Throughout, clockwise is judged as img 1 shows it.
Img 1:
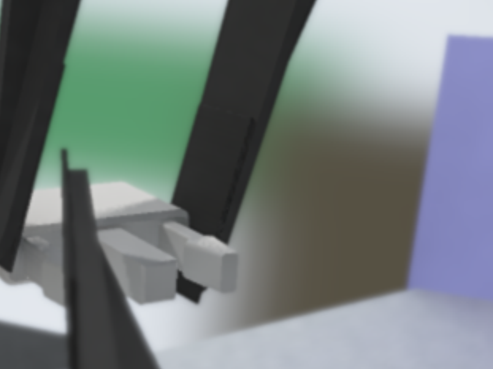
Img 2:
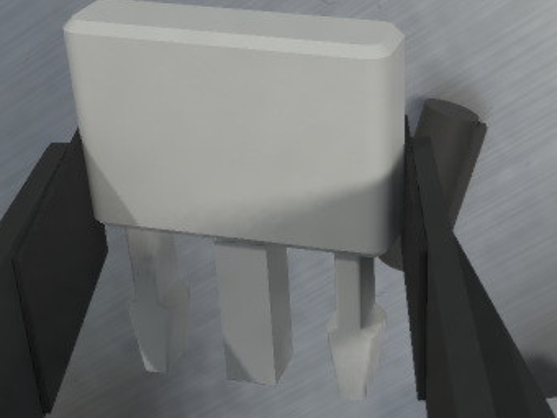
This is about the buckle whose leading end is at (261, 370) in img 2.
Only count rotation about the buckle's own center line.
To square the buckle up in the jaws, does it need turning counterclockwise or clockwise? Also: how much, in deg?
clockwise, 17°
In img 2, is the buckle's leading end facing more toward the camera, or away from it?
away
